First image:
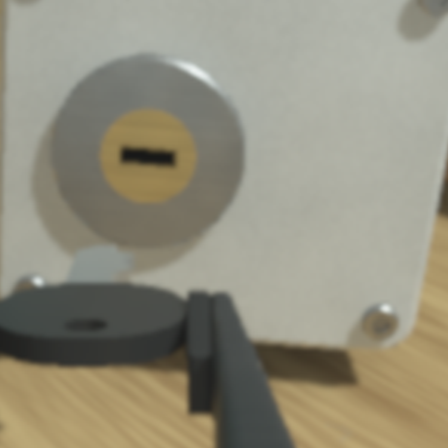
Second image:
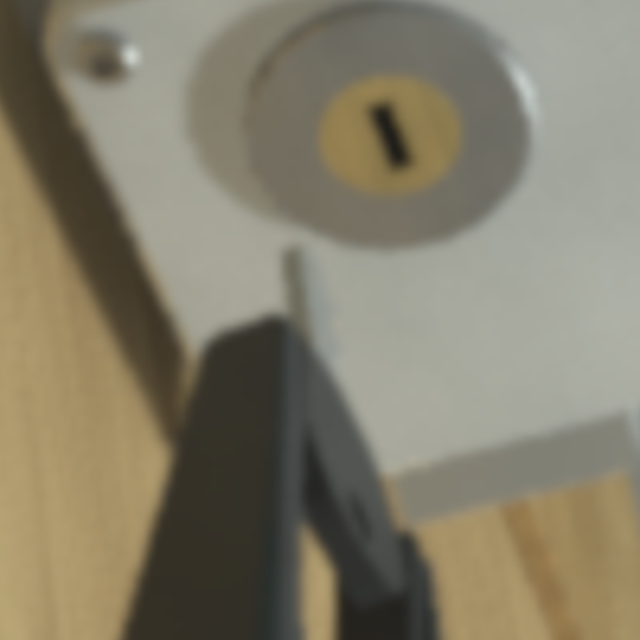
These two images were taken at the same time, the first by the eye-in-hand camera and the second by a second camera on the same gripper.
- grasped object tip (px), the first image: [108, 252]
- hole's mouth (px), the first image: [148, 156]
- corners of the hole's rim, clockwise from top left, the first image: [120, 145], [177, 150], [175, 168], [119, 163]
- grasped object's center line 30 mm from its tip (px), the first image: [88, 328]
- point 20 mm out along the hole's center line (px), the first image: [143, 198]
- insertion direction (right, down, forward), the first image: [0.00, -0.40, 0.92]
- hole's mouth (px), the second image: [390, 136]
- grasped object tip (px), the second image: [304, 258]
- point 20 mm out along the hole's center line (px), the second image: [396, 266]
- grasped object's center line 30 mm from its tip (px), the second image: [337, 492]
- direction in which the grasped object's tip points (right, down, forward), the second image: [-0.12, -0.51, 0.85]
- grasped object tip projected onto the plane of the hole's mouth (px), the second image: [306, 124]
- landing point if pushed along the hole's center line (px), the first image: [117, 202]
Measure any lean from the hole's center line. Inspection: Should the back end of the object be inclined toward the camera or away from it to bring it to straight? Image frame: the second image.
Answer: The back end should be inclined 2° away from the camera.
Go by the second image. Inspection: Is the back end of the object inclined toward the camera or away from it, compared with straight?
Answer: The back end is inclined 2° toward the camera.
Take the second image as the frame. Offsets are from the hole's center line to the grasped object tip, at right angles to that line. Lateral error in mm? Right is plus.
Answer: -8 mm
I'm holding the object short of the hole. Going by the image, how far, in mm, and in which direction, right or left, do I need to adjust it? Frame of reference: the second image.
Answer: 8 mm, right
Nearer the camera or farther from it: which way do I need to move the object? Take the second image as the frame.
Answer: Farther from it.
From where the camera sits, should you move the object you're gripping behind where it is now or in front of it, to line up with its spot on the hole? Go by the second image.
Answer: Behind
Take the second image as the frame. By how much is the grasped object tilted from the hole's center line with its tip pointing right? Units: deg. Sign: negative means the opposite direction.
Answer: -5
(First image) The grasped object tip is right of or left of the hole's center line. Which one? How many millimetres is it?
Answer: left, 3 mm
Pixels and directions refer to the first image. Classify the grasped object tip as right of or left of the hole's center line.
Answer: left
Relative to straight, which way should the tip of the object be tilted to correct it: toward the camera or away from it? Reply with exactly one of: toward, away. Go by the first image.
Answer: toward
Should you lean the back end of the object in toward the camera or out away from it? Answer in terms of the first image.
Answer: away
